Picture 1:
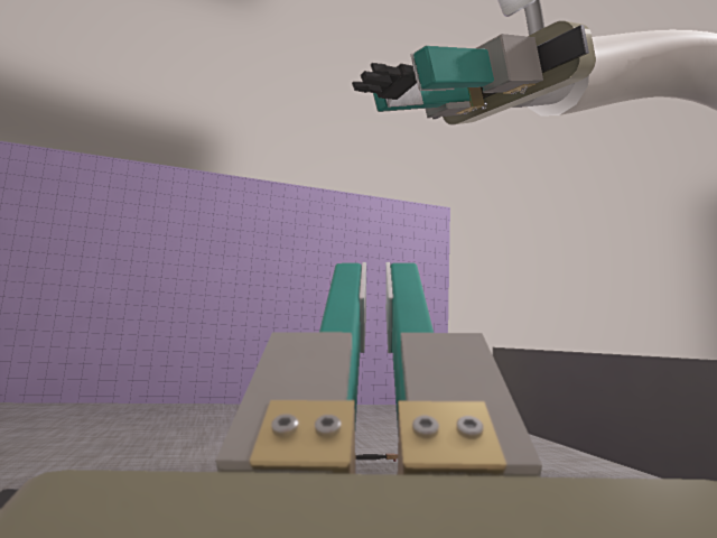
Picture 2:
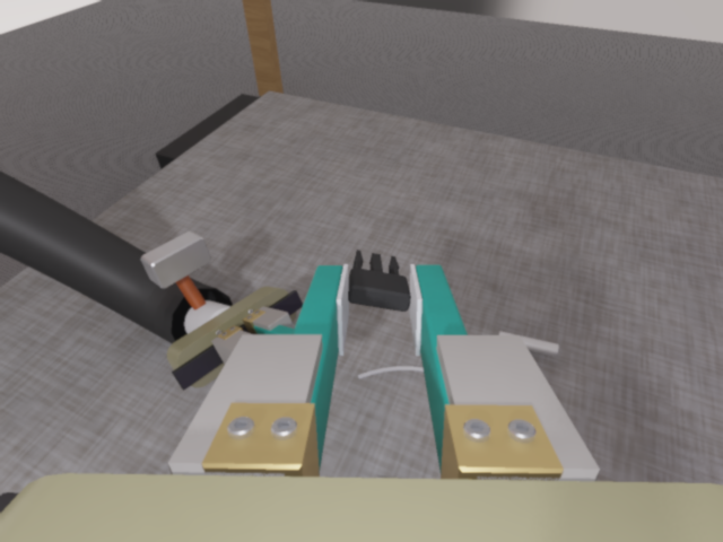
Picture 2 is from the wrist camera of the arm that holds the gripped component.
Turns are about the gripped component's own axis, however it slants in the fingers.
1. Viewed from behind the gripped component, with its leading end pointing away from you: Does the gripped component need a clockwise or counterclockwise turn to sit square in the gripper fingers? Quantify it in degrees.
counterclockwise, 12.6°
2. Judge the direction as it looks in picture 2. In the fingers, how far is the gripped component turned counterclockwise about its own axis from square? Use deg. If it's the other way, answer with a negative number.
-12.6
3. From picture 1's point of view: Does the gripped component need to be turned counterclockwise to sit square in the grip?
no
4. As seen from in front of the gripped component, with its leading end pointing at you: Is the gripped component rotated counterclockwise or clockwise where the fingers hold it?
counterclockwise
